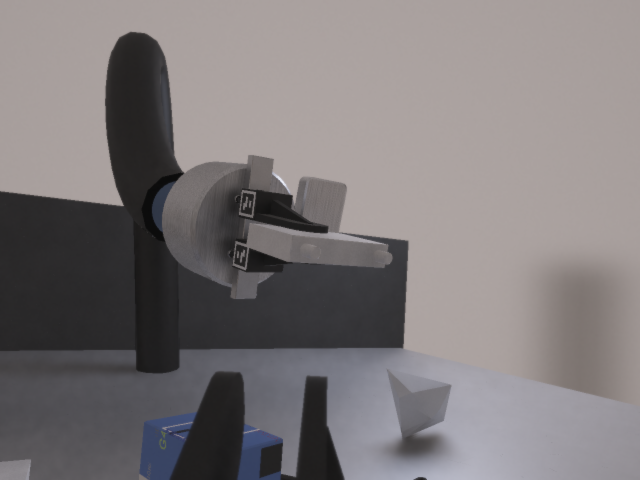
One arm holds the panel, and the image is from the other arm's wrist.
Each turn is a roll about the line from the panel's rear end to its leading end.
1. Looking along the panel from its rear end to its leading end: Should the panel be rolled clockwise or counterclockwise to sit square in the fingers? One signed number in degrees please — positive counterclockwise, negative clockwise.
-1
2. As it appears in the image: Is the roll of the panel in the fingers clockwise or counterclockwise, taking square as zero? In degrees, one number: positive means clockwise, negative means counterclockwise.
1
